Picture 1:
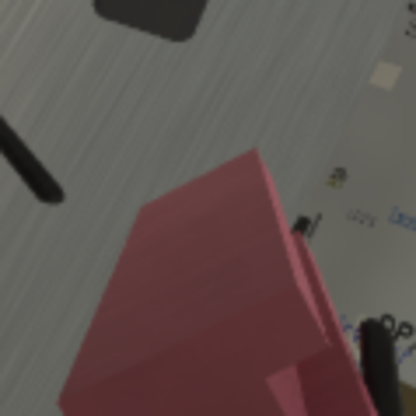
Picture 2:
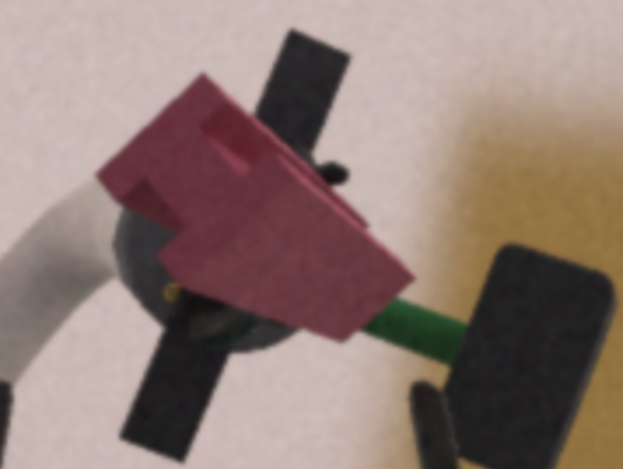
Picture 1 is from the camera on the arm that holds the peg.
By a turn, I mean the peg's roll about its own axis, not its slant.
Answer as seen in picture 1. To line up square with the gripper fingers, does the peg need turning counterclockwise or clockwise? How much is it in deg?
27° clockwise
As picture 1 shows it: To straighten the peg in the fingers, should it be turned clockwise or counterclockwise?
Clockwise
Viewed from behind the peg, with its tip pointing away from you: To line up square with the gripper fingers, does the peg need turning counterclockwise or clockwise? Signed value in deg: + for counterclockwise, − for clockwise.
-27
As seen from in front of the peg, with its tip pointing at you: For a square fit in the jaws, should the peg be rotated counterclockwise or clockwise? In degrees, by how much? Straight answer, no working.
27° counterclockwise
